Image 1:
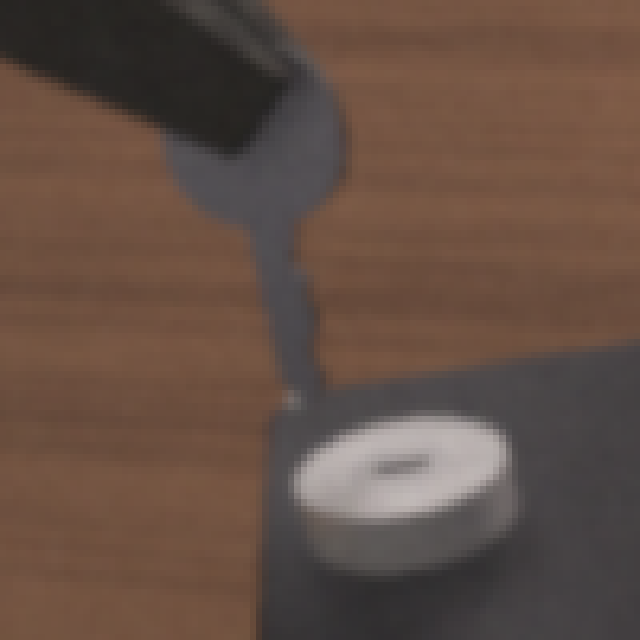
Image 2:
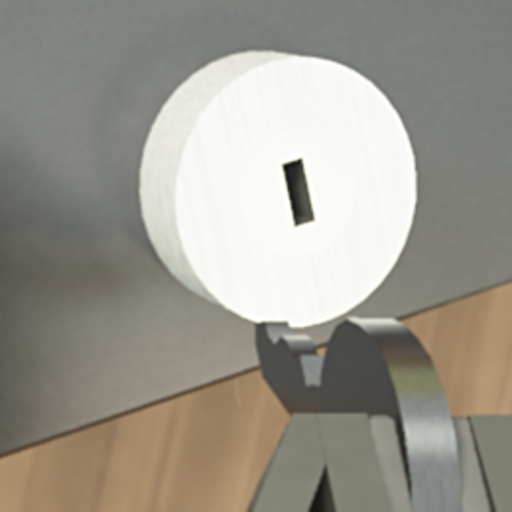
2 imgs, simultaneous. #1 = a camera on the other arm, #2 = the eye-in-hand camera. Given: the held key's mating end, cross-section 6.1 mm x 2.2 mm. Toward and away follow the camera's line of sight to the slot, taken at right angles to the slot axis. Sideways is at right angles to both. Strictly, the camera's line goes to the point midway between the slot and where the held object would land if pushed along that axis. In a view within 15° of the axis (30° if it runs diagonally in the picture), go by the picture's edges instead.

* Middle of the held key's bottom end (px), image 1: (312,400)
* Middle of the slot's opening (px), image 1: (401,466)
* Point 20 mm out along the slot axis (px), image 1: (368,317)
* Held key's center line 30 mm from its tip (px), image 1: (259,156)
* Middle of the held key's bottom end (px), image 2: (266,332)
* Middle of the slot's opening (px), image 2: (298,192)
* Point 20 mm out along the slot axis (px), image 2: (425,231)
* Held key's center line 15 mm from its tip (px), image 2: (313,391)
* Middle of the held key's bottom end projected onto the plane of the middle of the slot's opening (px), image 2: (232,316)
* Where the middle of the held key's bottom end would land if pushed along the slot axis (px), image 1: (323,446)
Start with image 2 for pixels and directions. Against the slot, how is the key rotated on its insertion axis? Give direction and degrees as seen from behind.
Clockwise 13°
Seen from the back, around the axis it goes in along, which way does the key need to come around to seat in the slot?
Counterclockwise
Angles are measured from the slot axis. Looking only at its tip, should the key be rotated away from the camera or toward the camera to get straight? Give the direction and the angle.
Toward the camera, 13°
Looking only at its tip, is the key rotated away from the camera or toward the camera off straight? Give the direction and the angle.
Away from the camera, 13°
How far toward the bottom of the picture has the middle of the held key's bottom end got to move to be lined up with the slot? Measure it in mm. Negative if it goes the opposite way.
-13.0
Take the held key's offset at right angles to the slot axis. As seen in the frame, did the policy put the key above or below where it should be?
Below
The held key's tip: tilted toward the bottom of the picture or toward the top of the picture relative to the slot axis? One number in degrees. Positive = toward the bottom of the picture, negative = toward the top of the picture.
-9
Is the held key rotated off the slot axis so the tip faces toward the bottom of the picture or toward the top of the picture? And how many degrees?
Up, 9°
